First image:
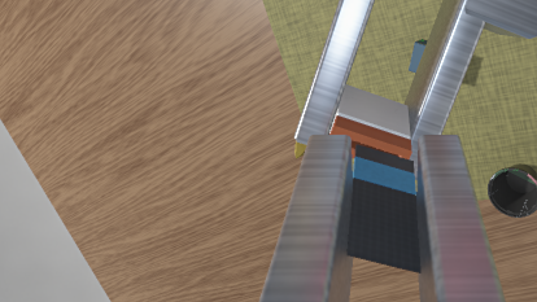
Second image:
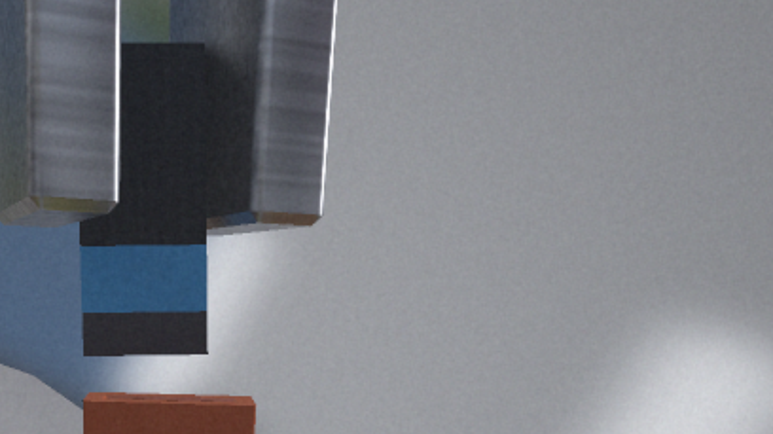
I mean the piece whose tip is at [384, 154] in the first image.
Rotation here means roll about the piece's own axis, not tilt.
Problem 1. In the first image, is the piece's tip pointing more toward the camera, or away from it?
away
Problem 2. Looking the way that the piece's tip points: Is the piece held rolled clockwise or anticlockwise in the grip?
clockwise
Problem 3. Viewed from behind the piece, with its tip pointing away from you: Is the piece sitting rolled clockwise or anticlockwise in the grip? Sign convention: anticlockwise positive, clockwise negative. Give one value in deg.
-20
